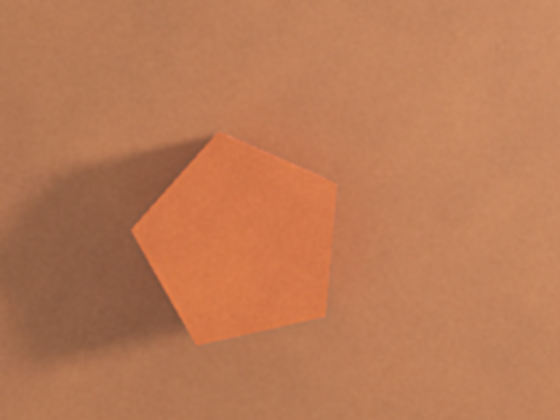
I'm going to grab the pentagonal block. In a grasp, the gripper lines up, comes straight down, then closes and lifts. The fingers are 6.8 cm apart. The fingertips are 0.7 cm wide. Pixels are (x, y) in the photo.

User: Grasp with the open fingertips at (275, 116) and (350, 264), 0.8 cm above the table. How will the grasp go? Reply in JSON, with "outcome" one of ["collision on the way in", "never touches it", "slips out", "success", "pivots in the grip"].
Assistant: {"outcome": "slips out"}
